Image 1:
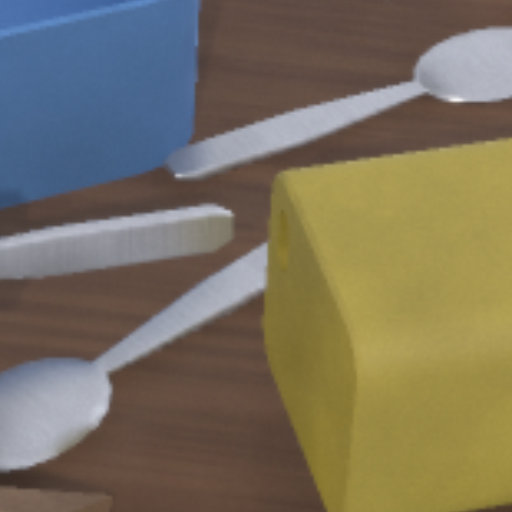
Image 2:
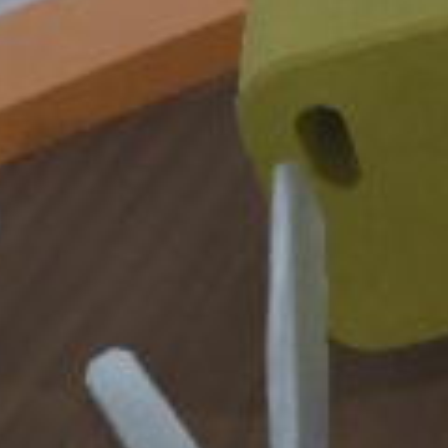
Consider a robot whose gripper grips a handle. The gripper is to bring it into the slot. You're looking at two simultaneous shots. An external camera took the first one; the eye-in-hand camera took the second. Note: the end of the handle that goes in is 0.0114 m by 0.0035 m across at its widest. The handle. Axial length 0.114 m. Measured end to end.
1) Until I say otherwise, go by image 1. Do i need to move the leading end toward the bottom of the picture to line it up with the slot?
yes

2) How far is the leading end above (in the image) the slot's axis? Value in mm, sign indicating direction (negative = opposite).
+4.8

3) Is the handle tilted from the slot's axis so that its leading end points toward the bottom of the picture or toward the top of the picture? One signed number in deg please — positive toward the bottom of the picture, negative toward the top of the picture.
0
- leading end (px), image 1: (231, 225)
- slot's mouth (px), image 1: (283, 241)
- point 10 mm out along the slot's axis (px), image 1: (236, 248)
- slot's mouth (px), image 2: (328, 151)
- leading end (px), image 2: (298, 180)
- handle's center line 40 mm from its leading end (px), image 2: (298, 410)
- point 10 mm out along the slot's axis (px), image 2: (330, 194)
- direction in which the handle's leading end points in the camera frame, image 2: [0.00, -0.61, 0.79]
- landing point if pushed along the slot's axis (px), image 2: (298, 135)
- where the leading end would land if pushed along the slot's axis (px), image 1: (280, 218)
